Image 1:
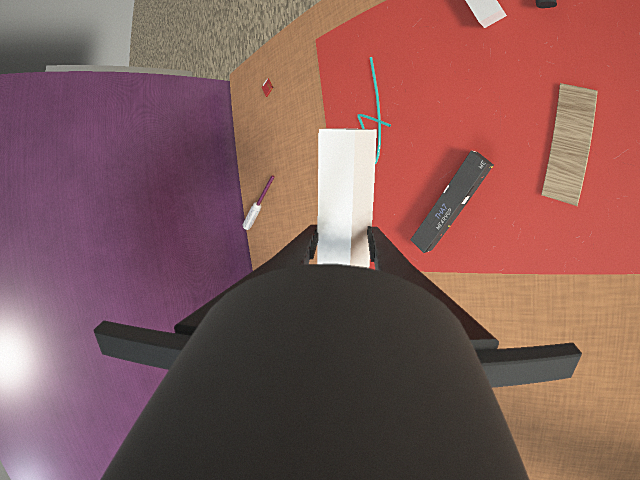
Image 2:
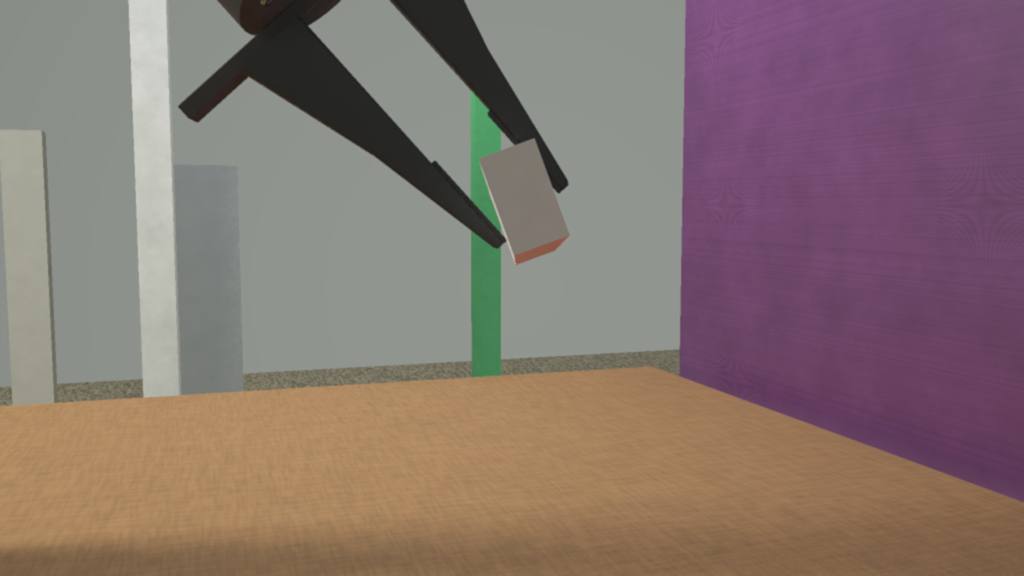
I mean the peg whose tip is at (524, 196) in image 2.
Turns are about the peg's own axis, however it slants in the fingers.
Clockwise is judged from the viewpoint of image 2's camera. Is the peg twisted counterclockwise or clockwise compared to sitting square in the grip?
clockwise

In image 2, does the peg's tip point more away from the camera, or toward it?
toward

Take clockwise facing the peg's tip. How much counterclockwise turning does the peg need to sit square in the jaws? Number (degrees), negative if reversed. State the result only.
22
